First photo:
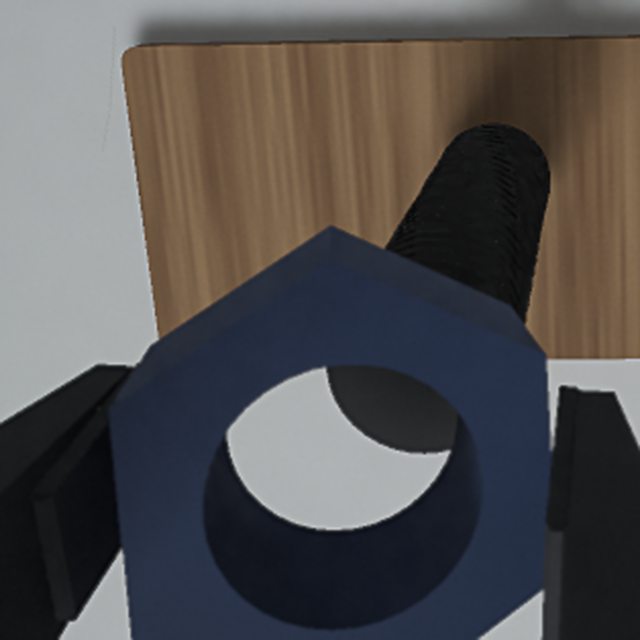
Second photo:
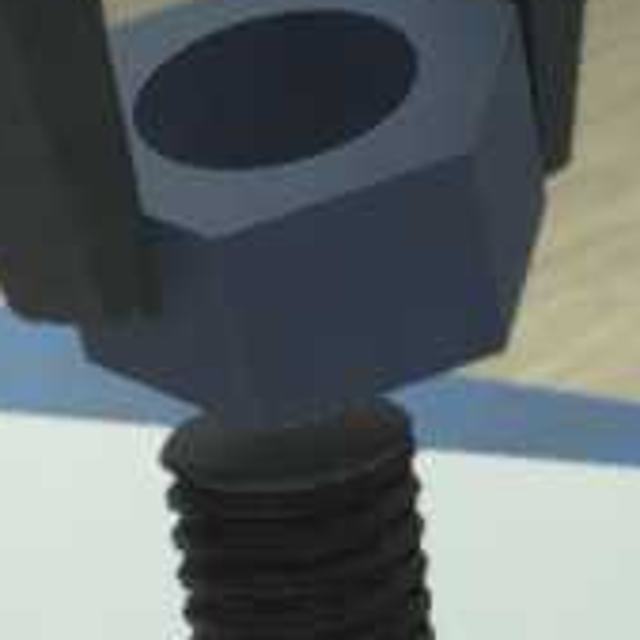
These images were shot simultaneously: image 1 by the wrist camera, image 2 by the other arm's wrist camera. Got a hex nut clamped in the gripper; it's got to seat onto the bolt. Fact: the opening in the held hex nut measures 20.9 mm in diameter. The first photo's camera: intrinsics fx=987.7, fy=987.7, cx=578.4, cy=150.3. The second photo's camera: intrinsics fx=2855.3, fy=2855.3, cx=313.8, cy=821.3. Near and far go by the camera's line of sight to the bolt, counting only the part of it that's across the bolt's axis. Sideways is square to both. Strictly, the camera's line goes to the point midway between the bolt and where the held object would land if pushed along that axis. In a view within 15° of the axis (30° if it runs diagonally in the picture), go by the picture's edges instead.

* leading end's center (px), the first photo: [345, 421]
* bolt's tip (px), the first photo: [417, 373]
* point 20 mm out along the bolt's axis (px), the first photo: [373, 485]
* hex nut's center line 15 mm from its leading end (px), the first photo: [347, 487]
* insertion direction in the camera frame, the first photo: [0.03, -0.25, 0.97]
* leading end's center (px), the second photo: [319, 284]
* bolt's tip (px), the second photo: [285, 428]
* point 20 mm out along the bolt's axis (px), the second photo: [253, 168]
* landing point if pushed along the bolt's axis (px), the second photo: [334, 408]
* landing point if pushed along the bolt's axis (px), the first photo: [369, 371]
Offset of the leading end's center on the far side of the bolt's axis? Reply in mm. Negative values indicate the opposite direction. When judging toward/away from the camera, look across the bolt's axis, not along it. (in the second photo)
3.2
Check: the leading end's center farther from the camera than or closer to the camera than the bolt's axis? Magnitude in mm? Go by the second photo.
farther, 3.2 mm
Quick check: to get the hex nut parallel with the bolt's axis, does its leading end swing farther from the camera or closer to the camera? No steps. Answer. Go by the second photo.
closer
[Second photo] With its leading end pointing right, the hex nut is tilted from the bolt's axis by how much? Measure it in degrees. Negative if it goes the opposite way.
5
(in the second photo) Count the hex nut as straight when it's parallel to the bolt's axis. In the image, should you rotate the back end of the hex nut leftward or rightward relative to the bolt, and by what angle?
Rightward, 5°
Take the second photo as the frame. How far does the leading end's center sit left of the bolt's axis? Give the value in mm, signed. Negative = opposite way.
-3.8
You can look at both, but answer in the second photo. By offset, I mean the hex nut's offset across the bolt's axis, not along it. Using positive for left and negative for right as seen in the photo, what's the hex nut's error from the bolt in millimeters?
-3.8 mm
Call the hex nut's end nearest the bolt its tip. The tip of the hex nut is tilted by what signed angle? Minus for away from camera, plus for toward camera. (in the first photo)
-15°
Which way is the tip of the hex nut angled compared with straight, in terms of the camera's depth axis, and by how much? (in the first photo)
Away from the camera, 15°
